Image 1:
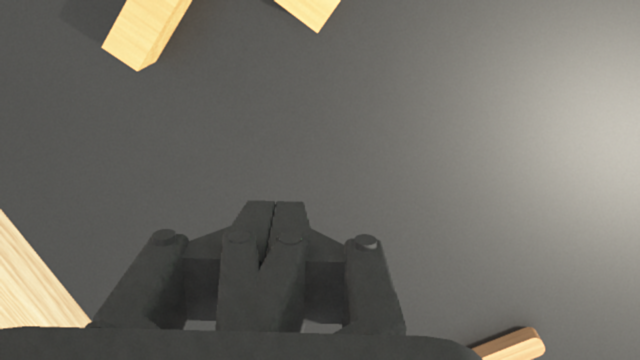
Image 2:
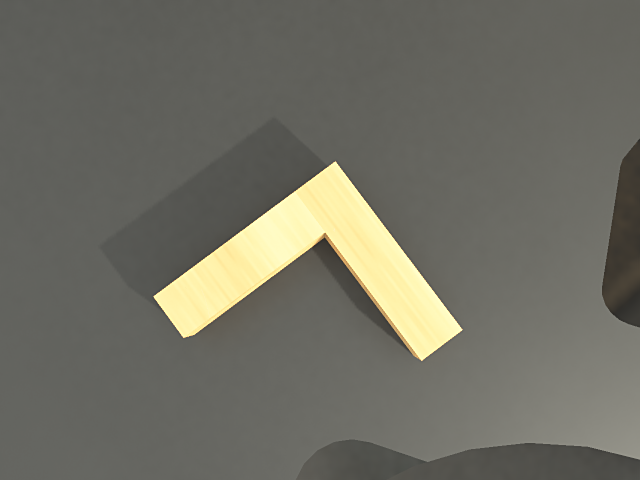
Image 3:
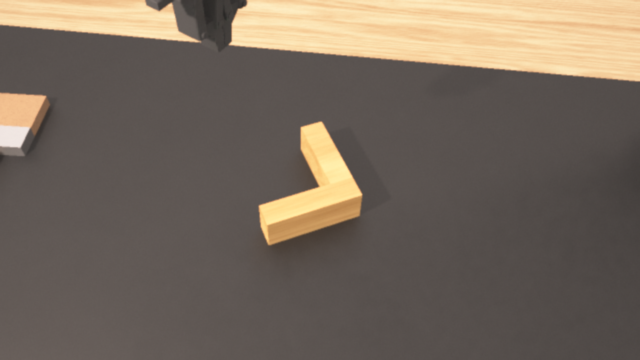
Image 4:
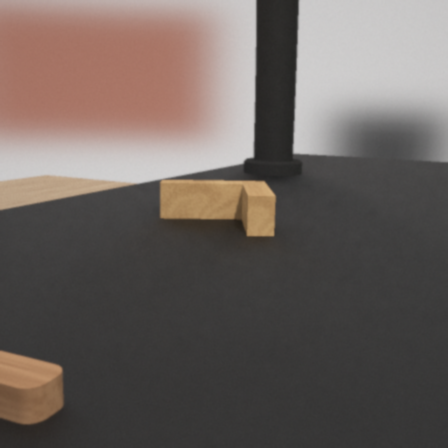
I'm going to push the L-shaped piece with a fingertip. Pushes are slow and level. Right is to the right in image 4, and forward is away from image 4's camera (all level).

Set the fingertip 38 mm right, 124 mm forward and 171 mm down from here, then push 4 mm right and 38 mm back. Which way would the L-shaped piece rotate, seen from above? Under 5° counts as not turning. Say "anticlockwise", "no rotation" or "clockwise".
clockwise
